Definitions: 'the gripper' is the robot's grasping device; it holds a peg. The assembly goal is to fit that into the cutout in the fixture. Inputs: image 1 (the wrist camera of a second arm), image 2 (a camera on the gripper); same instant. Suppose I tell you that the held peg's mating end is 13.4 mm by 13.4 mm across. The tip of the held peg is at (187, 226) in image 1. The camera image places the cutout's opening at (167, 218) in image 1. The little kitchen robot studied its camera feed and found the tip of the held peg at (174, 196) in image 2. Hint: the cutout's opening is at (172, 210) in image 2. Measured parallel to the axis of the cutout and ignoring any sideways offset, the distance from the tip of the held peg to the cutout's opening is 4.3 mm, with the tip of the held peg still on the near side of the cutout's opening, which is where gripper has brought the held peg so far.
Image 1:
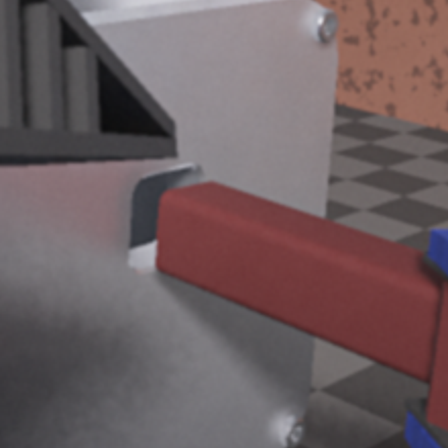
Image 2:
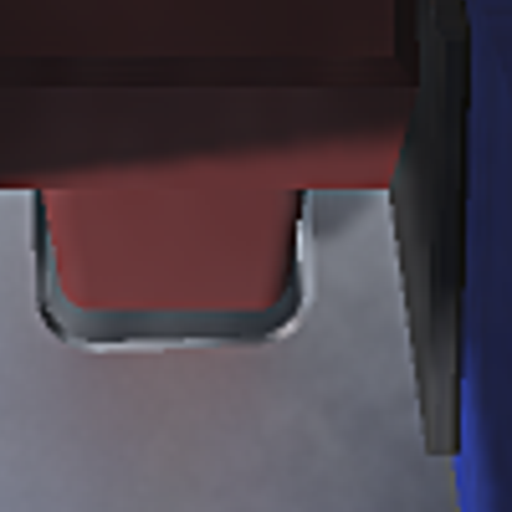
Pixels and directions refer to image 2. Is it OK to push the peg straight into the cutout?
Not yet. Turn the peg 3° anticlockwise, as seen from its tail end. Then slide it straight in.
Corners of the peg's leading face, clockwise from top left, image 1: (160, 191), (219, 179), (212, 259), (153, 274)
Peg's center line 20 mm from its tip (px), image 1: (286, 263)
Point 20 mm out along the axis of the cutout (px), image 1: (263, 254)
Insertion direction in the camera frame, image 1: [-0.67, -0.20, 0.72]
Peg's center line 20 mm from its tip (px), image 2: (174, 126)
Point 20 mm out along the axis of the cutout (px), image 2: (172, 143)
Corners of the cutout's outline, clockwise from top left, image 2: (39, 90), (294, 79), (307, 332), (48, 343)
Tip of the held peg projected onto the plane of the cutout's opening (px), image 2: (174, 209)
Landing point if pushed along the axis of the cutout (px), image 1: (167, 218)
